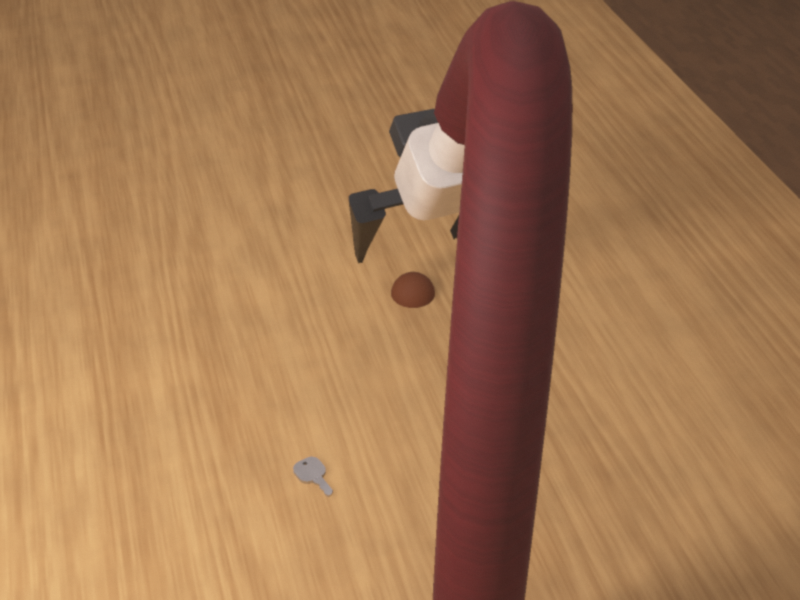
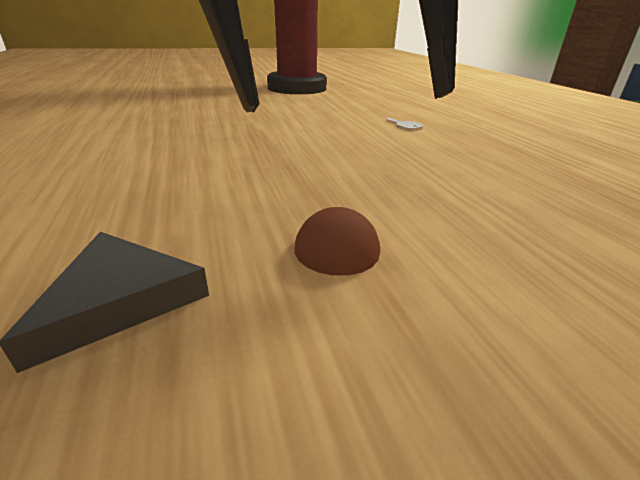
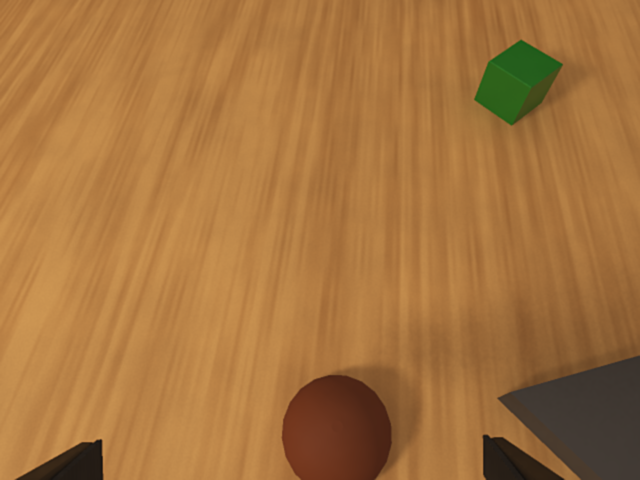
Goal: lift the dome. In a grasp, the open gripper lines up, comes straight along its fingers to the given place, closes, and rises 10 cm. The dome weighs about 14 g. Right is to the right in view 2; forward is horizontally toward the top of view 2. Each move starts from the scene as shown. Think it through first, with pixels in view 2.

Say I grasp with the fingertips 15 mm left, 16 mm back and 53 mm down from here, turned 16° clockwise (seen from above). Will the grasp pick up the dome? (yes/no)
Open fingertips: (225, 222) and (415, 215)
Their height above the table: 19 mm
Way in: clear.
The fingers overlap it by 5 mm from their tips.
They meet a corner or a slope.
That's too steep for friction to hold.
Answer: no

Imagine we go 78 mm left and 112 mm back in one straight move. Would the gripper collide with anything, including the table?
Path of the gripper's tip: (358, 101) to (21, 212)
Height above the table: 72 mm to 72 mm
Nothing is in the way.
Answer: No.
